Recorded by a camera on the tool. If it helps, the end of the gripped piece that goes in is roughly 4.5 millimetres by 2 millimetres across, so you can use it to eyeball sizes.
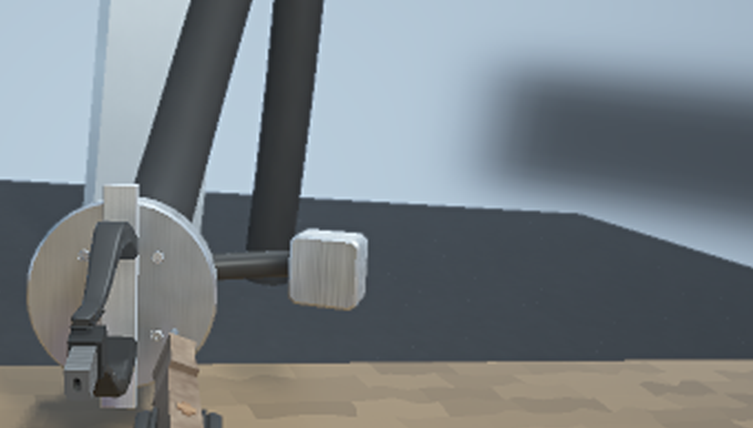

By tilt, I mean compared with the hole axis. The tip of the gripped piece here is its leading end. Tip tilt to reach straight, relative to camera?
6° toward the camera.
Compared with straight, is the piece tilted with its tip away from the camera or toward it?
It's tilted with its tip away from the camera.
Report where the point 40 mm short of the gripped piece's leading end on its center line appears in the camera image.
(177, 421)
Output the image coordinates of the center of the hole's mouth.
(77, 385)
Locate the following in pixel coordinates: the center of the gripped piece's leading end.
(172, 336)
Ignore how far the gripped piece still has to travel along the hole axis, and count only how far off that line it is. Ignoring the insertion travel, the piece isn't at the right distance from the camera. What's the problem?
It's too close to the camera.
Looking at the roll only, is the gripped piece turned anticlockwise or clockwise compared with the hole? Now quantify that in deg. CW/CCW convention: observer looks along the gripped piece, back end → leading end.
Hard to tell from this view: somewhere between 52° clockwise and 14° clockwise. A closer look or another angle would help.
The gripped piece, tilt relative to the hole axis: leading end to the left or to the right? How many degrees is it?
Left, 4°
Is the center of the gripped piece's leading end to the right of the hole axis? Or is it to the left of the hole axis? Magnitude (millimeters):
Right, 22 mm
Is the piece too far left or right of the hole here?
right
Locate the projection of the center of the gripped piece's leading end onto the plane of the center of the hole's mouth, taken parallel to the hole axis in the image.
(176, 302)
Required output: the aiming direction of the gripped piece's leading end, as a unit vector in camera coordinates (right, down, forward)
[-0.05, -0.27, 0.96]
